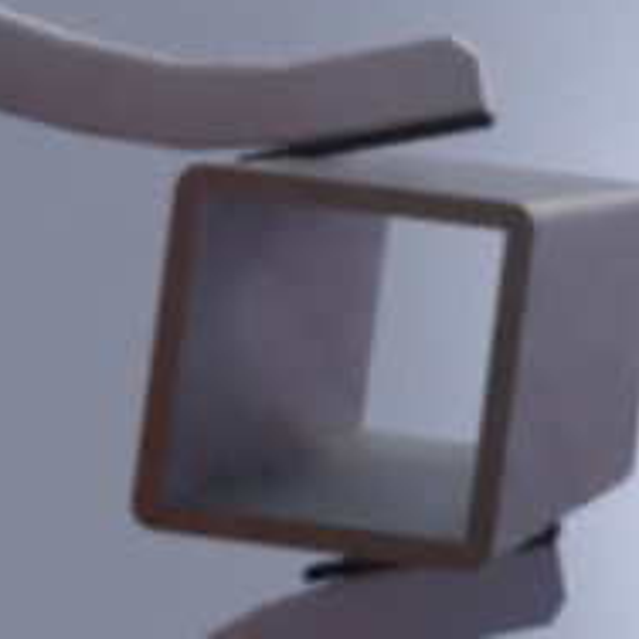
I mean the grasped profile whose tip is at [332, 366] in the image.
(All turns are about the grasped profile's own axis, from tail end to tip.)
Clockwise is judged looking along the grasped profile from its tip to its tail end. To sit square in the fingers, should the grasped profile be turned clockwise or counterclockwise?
Counterclockwise
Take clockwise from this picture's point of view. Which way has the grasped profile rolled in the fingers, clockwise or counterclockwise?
Clockwise
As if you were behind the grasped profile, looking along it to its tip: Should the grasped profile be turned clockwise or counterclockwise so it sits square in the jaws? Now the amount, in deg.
17° clockwise
